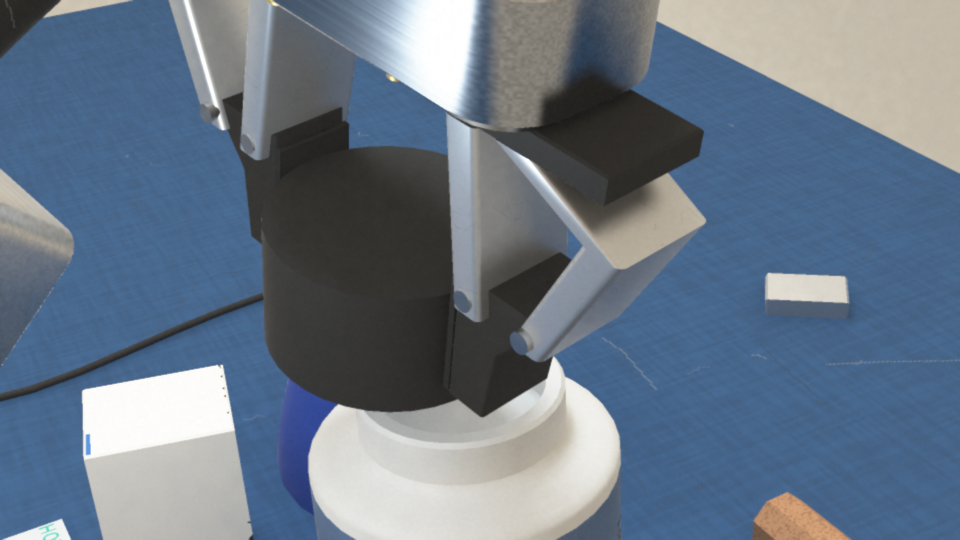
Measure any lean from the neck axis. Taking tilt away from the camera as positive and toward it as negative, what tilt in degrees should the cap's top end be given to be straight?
+9°
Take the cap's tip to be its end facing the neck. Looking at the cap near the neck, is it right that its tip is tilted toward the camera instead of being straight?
No
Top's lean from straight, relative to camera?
9° toward the camera.
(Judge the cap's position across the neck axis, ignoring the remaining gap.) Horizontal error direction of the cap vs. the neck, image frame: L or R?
L
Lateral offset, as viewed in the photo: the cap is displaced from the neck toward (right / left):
Left
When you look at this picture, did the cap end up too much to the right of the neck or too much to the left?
left
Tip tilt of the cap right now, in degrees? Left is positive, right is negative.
+7°
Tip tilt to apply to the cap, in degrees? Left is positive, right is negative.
-7°
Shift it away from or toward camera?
Away
